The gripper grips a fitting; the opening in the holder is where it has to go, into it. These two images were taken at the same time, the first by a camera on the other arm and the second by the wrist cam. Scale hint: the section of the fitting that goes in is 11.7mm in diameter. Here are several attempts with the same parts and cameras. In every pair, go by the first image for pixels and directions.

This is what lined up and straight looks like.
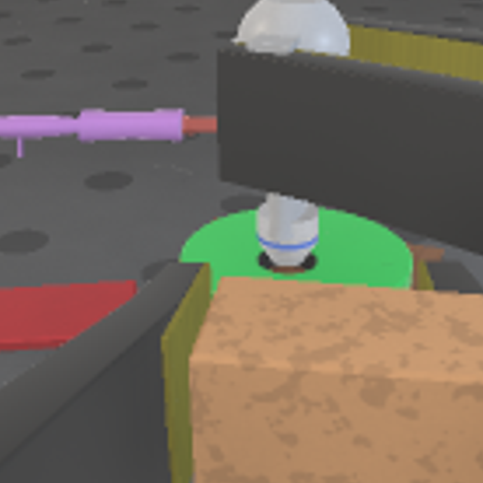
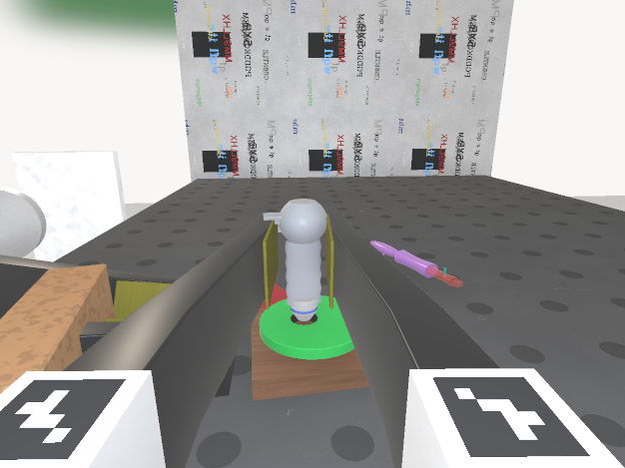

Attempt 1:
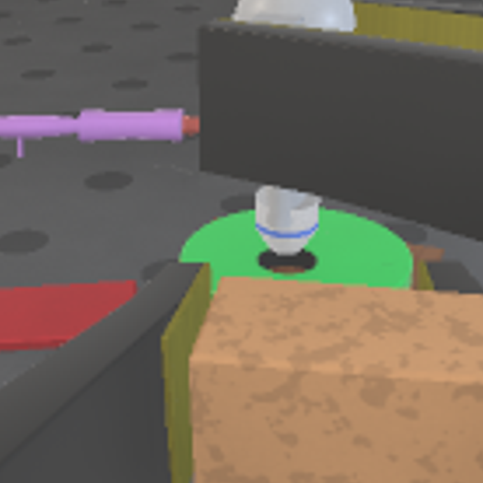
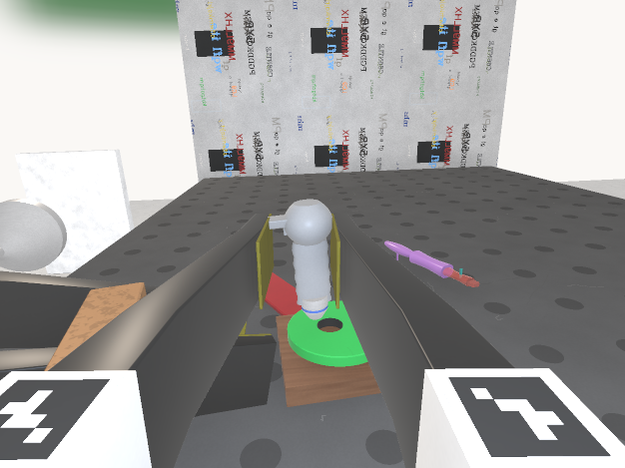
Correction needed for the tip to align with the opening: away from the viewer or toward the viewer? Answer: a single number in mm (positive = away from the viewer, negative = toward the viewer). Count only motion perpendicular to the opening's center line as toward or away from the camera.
6.9
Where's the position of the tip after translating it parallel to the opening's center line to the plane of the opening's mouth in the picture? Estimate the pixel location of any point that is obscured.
(285, 276)

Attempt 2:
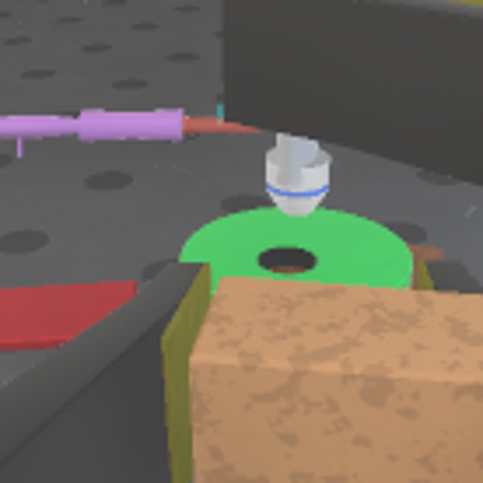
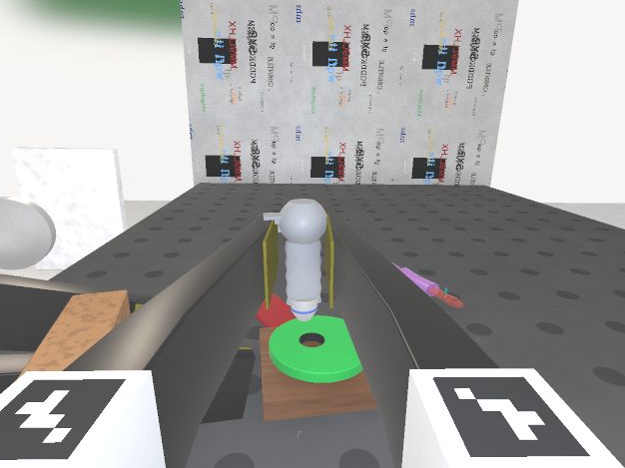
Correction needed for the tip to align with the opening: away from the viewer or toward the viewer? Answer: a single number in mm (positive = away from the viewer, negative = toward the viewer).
4.7
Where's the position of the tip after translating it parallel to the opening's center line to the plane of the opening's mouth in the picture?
(295, 271)

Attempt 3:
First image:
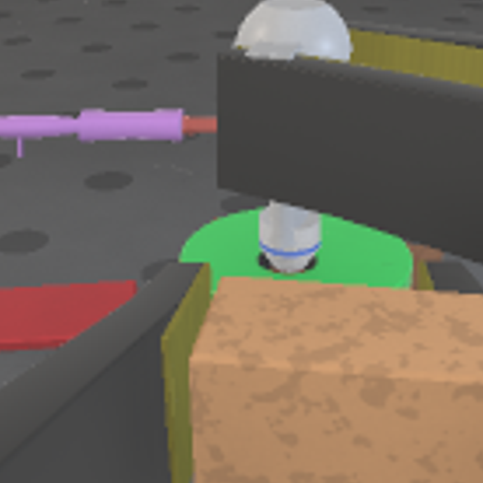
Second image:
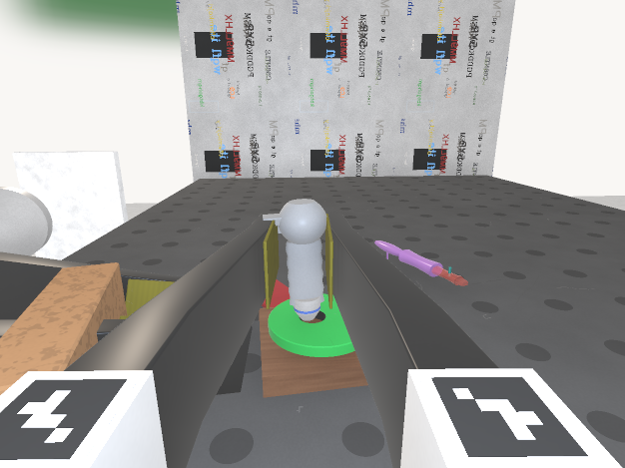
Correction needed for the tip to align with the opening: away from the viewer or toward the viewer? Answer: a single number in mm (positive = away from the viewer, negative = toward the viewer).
2.4
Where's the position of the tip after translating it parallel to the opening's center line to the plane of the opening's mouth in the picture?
(289, 265)
